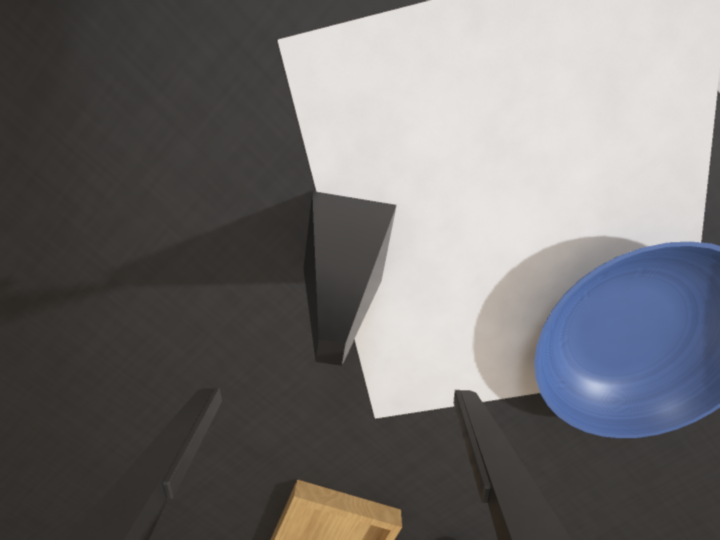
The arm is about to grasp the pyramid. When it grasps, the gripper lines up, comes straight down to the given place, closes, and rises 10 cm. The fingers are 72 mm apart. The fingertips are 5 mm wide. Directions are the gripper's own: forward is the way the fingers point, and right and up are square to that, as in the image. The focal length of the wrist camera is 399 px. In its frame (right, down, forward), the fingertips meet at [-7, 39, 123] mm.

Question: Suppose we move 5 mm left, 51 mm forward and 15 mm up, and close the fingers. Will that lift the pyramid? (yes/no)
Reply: no

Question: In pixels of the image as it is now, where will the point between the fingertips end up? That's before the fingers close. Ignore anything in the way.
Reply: [333, 283]

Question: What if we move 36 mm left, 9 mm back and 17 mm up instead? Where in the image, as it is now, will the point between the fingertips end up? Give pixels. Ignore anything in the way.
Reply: [201, 367]

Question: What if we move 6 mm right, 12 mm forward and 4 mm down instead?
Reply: [357, 379]

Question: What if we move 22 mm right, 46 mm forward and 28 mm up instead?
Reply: [399, 258]

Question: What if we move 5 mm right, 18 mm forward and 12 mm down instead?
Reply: [354, 389]

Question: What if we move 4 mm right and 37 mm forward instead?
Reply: [353, 332]

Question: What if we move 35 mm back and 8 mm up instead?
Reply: [323, 474]

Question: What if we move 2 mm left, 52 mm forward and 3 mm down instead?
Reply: [340, 321]
